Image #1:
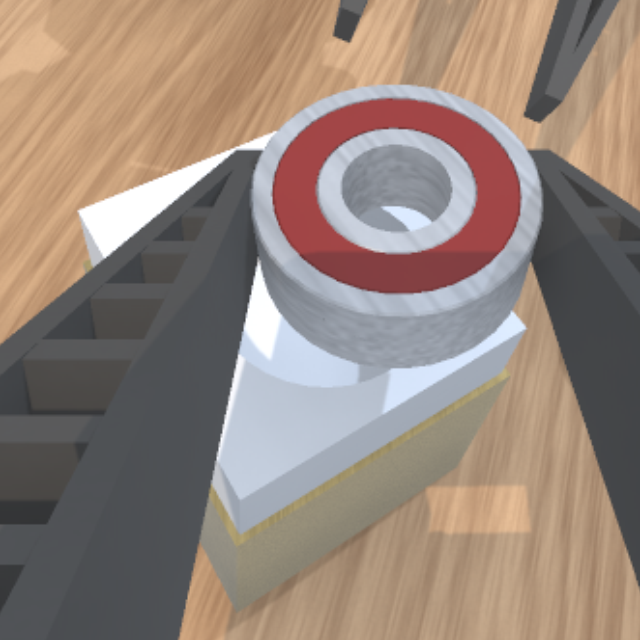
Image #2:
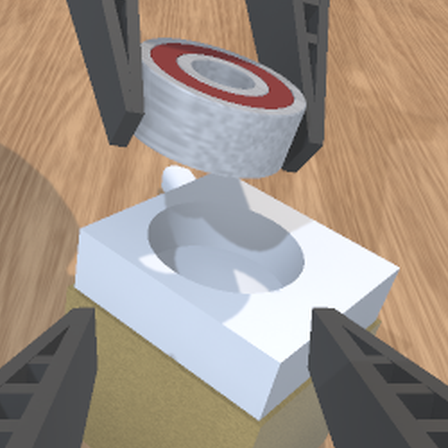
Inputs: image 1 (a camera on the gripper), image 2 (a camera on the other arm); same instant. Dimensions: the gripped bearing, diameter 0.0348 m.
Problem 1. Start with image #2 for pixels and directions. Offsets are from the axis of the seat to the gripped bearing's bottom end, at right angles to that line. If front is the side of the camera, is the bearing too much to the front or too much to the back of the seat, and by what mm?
Too much to the back, 3.7 mm.

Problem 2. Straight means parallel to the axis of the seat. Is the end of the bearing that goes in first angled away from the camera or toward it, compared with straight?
toward

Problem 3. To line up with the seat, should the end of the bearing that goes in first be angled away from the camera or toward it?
away

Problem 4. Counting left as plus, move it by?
-10.1 mm

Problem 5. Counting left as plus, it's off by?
10.1 mm

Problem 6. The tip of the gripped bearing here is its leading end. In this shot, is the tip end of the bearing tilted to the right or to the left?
It's tilted to the left.
